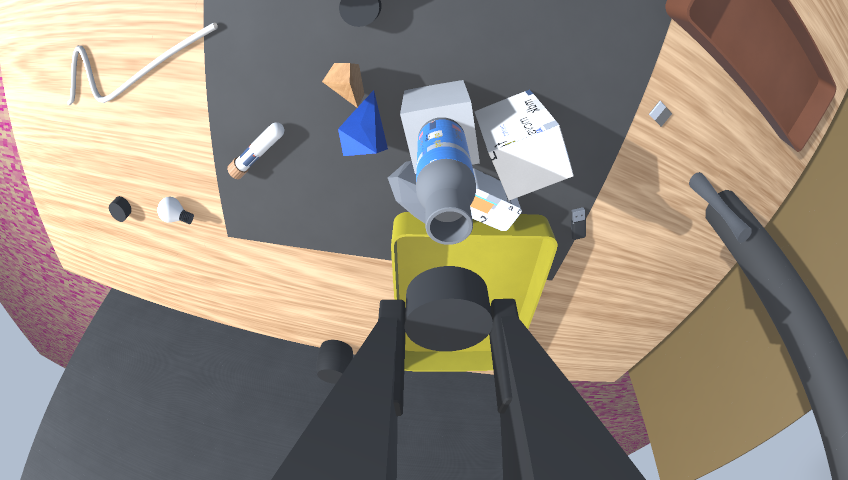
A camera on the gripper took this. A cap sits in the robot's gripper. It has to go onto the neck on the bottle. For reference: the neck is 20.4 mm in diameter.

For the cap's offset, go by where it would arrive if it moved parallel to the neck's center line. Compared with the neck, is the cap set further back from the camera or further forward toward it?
Further forward

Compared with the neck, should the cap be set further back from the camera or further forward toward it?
Further back

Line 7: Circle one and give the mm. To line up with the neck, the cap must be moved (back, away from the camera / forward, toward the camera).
Back, away from the camera, 7.0 mm

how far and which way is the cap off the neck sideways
2.6 mm left

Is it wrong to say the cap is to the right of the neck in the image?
Yes

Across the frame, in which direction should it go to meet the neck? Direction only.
right
